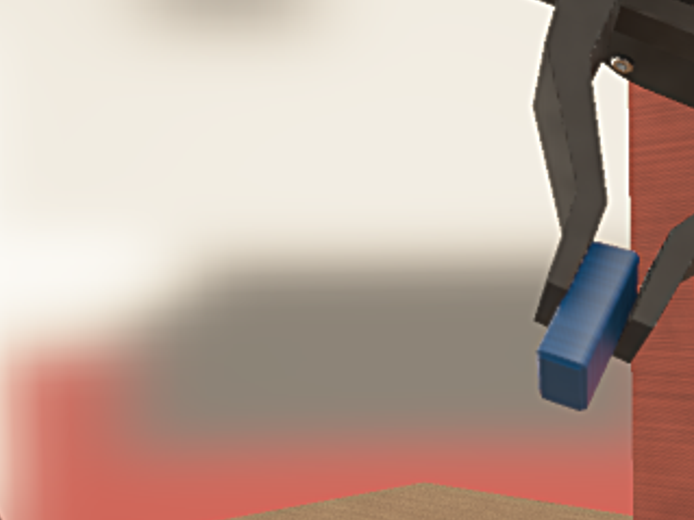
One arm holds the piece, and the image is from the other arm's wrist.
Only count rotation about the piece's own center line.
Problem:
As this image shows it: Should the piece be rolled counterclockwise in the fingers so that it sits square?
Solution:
no
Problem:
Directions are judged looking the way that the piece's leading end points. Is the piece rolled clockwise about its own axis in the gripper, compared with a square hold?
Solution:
yes
